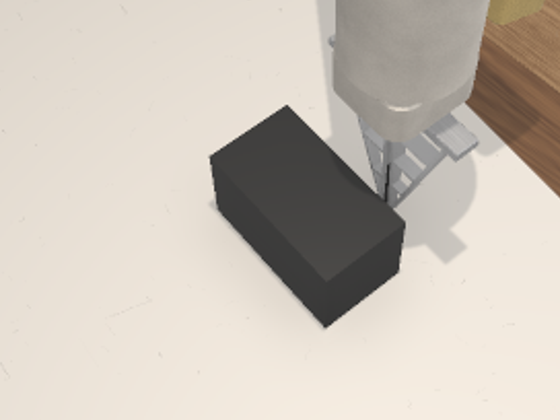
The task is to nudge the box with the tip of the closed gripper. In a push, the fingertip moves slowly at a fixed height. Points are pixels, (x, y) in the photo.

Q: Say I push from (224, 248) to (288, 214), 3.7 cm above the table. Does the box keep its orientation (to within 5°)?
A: Yes.
